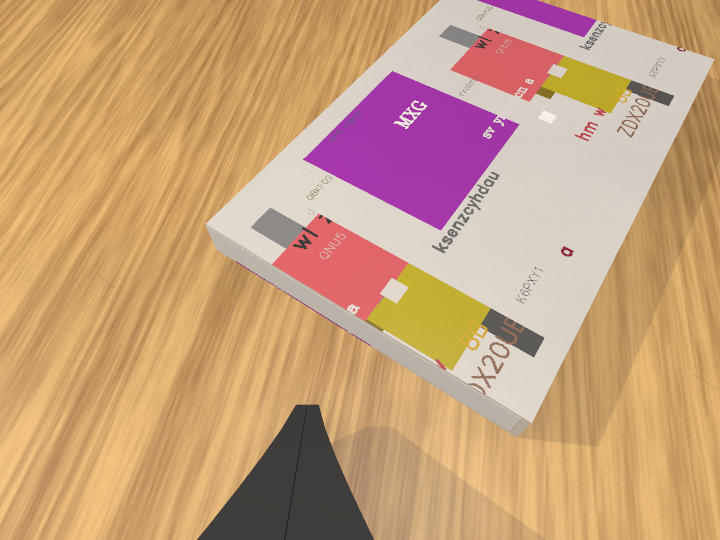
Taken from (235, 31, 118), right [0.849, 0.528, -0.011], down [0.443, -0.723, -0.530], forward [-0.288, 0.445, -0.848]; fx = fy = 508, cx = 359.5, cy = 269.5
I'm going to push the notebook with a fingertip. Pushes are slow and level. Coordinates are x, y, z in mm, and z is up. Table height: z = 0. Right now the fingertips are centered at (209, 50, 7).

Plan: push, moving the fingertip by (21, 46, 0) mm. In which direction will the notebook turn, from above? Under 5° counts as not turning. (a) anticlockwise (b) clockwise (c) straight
a
